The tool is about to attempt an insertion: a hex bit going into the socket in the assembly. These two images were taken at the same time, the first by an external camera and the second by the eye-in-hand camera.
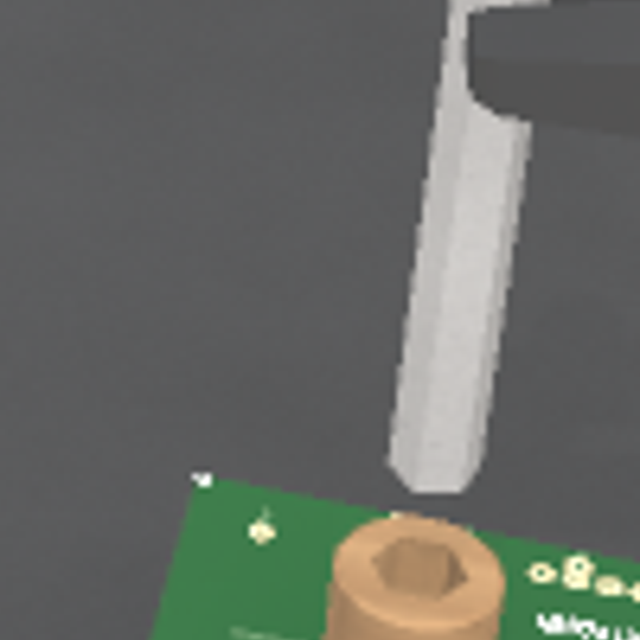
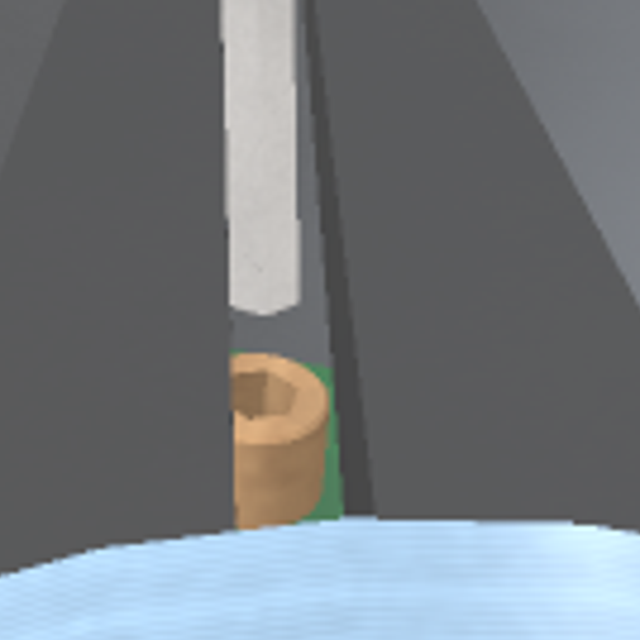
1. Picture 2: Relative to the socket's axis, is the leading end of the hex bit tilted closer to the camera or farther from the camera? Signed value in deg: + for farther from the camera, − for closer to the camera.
0
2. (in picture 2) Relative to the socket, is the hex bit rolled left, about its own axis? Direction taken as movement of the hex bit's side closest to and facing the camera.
No
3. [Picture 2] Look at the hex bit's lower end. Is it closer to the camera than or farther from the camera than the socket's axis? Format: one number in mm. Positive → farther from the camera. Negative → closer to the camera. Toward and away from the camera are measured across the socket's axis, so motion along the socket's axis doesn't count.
0.0
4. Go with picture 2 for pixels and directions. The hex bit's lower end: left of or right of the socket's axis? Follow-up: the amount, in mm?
Left, 0.2 mm
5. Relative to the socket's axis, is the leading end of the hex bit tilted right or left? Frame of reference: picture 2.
Right
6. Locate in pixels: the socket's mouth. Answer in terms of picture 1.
(419, 568)
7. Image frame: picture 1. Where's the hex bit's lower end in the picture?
(433, 468)
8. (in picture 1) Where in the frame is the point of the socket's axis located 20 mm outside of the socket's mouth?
(451, 339)
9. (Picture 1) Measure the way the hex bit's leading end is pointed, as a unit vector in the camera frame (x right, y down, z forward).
[-0.01, 0.80, 0.61]
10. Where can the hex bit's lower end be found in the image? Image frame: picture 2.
(264, 297)
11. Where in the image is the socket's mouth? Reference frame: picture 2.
(258, 394)
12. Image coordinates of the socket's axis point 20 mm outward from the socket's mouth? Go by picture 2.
(276, 176)
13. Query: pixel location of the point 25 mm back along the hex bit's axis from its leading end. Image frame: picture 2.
(257, 13)
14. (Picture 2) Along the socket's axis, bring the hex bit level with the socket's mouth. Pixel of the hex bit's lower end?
(256, 393)
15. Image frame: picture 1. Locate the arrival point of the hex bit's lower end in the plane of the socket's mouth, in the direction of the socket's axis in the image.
(419, 570)
